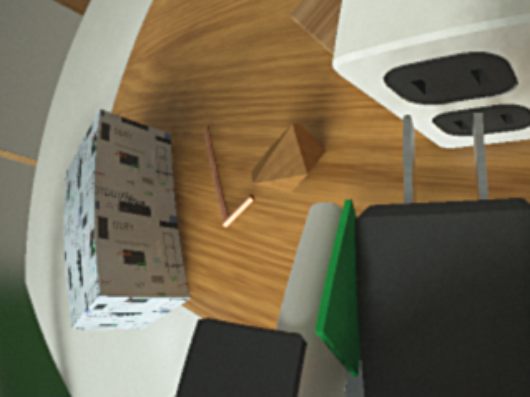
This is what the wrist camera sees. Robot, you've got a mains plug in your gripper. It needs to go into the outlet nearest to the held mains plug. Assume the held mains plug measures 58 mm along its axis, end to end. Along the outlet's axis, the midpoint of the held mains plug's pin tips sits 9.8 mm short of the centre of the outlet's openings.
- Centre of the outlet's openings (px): [451, 82]
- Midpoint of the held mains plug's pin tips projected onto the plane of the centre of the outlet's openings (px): [442, 72]
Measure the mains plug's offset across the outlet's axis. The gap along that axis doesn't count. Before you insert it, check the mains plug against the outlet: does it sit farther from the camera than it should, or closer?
Closer
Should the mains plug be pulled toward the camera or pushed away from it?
pushed
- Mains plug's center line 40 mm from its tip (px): [454, 340]
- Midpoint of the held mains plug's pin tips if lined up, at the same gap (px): [452, 126]
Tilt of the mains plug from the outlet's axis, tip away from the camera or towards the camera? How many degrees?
Away, 1°
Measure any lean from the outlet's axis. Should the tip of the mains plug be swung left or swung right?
It should be swung right.
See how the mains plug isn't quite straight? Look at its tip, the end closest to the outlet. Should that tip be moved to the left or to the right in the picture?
Right
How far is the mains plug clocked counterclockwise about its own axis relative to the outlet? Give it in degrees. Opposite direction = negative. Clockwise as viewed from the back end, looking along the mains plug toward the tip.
-20
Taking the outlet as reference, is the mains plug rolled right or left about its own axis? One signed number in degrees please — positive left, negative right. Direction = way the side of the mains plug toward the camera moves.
-20
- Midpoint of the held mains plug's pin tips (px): [442, 118]
